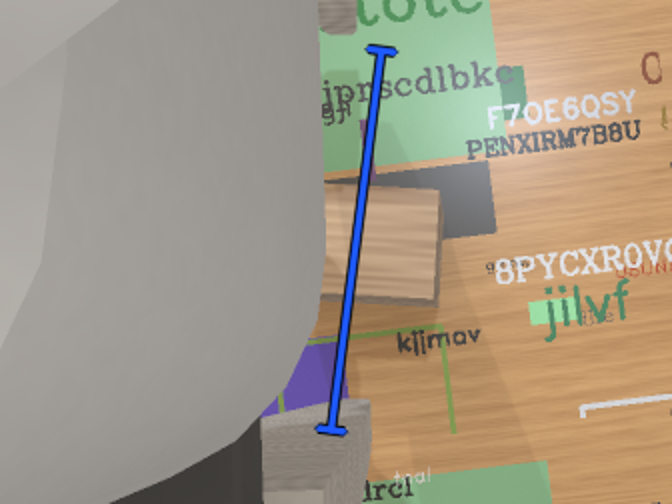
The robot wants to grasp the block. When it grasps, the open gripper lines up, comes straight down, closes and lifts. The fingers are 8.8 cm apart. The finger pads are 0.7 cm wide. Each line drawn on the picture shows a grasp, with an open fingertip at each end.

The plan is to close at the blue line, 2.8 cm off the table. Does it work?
Yes.
